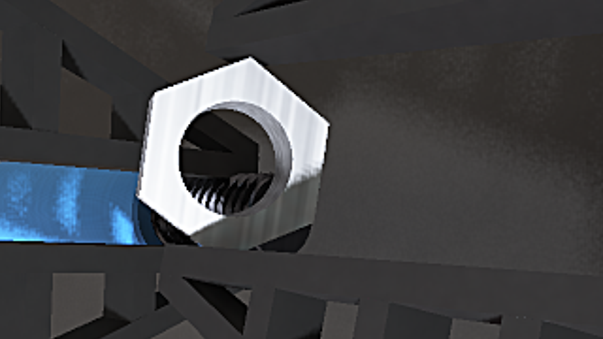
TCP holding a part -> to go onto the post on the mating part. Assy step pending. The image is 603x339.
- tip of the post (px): [282, 216]
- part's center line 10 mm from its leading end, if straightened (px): [278, 160]
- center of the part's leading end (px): [223, 161]
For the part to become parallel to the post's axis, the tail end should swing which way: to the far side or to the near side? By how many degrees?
30° to the far side
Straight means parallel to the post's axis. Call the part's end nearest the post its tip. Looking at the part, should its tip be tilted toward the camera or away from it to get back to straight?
toward
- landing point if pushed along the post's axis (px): [197, 162]
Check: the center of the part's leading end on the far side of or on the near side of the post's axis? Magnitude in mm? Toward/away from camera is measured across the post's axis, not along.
13.7 mm to the near side
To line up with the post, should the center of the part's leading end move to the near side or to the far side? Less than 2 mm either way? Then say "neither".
far side
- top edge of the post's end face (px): [282, 173]
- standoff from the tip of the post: 5.2 mm
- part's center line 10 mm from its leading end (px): [235, 159]
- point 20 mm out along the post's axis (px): [393, 221]
